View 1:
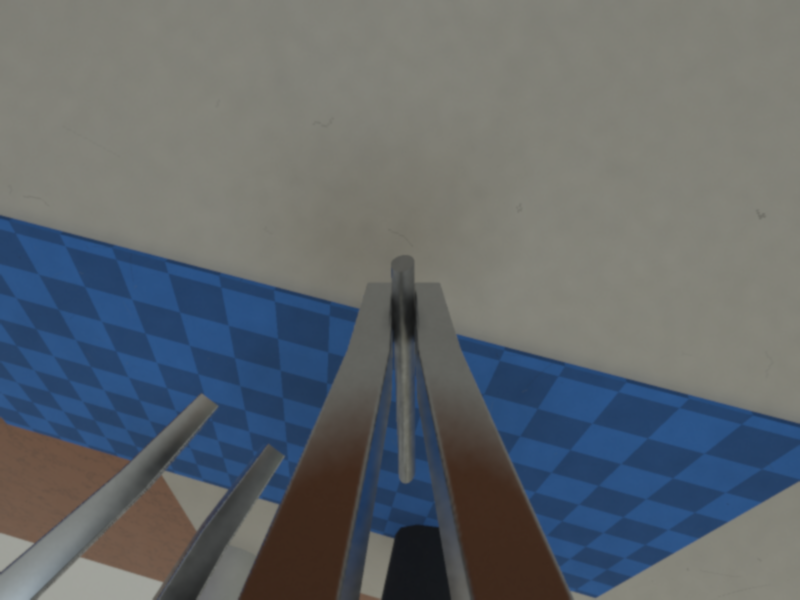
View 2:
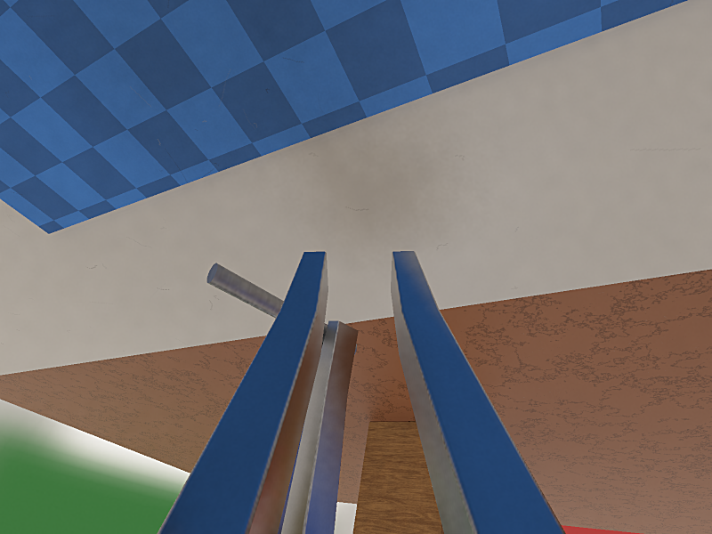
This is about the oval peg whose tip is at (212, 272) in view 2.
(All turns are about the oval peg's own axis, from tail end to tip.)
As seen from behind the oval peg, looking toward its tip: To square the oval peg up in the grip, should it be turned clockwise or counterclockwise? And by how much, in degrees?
13° counterclockwise
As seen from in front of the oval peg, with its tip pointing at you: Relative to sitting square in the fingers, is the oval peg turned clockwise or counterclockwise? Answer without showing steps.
Counterclockwise
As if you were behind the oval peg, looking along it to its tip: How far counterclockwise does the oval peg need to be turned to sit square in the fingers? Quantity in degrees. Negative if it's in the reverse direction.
13
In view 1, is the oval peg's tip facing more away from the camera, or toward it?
Away
